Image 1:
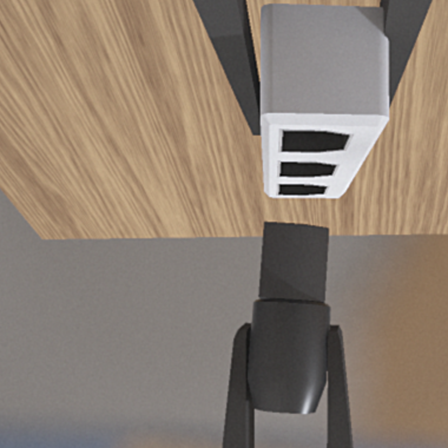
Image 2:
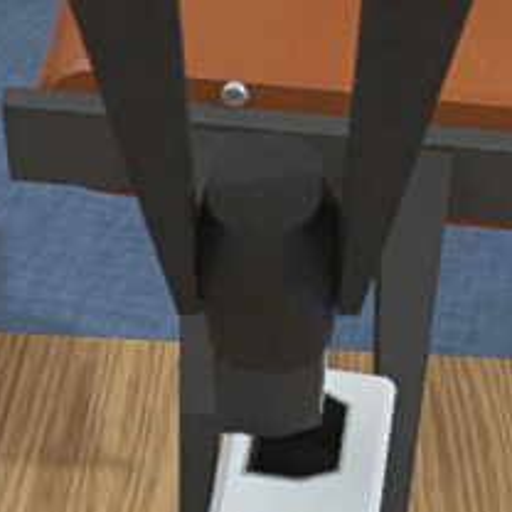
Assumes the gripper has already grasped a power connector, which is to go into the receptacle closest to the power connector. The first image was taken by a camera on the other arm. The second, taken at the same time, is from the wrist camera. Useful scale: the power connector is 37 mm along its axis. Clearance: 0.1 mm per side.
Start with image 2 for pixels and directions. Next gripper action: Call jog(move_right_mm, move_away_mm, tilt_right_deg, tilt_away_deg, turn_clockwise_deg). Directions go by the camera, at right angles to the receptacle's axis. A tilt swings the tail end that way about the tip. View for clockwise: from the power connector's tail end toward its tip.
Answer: jog(3.7, 4.6, 4, -3, 3)
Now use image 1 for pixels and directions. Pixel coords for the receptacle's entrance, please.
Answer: (314, 142)
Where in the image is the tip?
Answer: (297, 230)
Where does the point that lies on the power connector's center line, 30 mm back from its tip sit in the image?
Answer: (287, 374)
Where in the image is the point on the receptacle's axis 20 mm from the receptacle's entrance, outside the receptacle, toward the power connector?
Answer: (314, 239)
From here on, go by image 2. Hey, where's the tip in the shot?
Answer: (275, 388)
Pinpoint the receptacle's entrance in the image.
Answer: (298, 431)
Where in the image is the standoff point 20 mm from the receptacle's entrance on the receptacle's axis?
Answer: (305, 351)
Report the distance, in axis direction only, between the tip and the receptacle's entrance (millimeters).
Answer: 17.5 mm
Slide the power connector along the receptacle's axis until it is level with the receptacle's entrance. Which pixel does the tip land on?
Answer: (271, 456)
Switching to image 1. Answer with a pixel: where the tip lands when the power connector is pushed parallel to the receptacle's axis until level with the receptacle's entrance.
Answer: (297, 148)
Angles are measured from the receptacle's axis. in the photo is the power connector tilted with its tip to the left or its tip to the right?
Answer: right
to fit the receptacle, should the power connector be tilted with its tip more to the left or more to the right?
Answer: left
